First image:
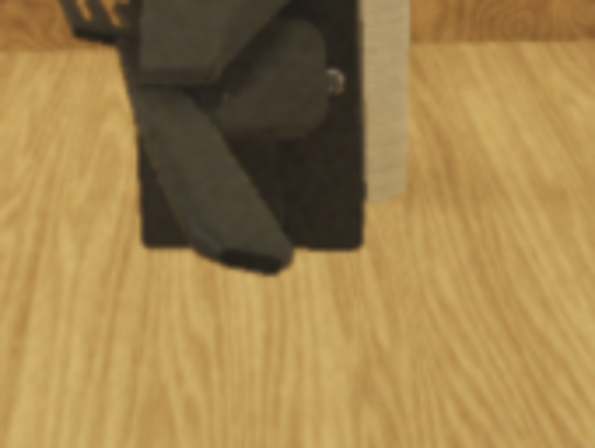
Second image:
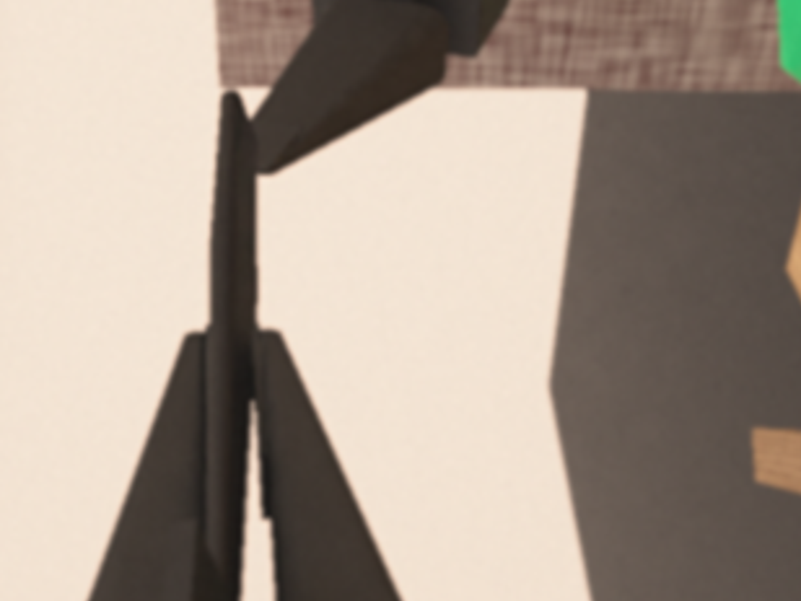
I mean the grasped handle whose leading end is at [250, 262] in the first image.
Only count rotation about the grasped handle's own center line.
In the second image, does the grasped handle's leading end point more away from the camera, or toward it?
Away

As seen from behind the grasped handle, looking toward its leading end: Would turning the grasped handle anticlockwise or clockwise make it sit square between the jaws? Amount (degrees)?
16° clockwise
